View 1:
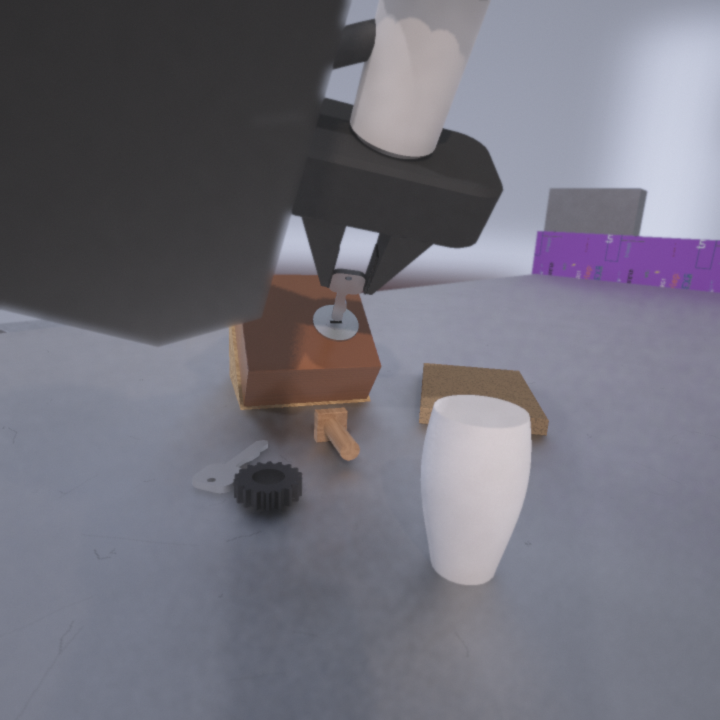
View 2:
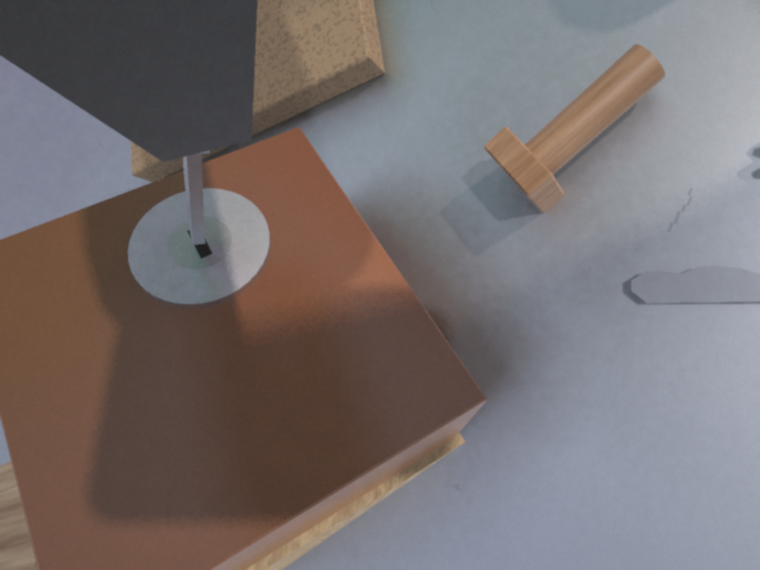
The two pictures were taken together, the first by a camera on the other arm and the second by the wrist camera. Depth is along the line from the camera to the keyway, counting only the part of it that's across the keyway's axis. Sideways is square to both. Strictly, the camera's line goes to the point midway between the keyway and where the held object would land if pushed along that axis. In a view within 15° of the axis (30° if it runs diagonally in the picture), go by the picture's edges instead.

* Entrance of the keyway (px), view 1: (336, 322)
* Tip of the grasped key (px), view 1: (336, 319)
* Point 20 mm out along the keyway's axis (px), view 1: (342, 300)
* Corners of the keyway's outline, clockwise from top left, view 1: (329, 320), (341, 320), (342, 323), (330, 323)
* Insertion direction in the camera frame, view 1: [-0.24, 0.60, 0.76]
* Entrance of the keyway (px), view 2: (199, 242)
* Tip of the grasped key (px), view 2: (196, 236)
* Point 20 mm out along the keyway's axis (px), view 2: (171, 183)
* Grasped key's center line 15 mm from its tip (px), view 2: (193, 193)
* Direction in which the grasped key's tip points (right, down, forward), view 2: [-0.27, 0.47, 0.84]
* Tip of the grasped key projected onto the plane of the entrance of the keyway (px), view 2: (199, 242)
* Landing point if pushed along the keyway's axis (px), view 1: (336, 322)
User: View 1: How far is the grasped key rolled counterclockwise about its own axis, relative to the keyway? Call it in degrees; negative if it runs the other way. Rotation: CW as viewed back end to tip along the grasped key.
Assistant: -12
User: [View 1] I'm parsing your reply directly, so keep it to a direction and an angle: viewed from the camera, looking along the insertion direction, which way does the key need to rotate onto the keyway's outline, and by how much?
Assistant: counterclockwise 12°
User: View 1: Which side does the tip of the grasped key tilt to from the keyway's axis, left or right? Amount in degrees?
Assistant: 1° right
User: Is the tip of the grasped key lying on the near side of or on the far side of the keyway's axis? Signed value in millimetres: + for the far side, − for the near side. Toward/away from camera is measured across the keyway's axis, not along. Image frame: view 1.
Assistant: 0
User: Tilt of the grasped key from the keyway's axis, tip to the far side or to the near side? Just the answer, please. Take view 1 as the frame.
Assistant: Far side
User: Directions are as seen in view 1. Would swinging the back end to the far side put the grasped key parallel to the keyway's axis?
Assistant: Yes
